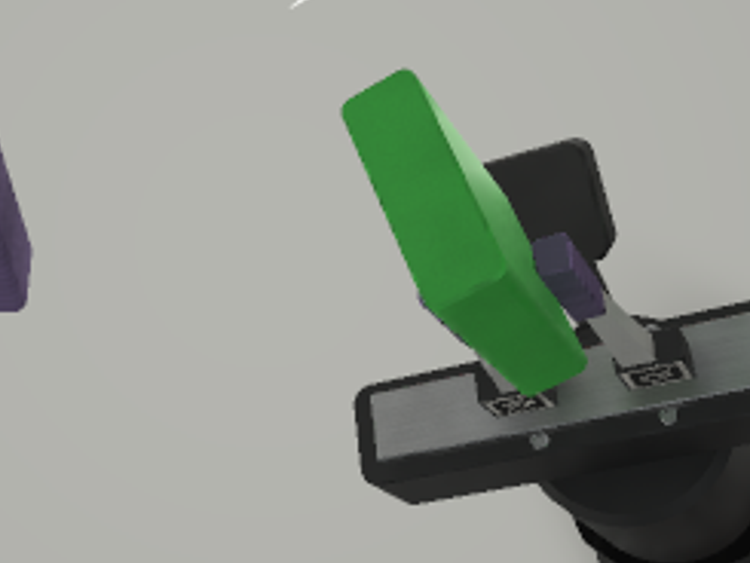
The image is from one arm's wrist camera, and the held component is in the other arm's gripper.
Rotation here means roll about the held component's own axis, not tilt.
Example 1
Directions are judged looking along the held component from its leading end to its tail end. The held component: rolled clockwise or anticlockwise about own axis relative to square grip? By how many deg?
15° anticlockwise

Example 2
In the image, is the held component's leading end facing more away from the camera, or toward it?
toward

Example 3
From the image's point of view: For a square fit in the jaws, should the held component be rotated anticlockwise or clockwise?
clockwise

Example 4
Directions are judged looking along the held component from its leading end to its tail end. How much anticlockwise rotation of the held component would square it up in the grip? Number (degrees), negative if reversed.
-15

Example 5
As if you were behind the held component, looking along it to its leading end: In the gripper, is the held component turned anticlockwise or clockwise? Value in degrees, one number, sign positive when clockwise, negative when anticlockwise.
15
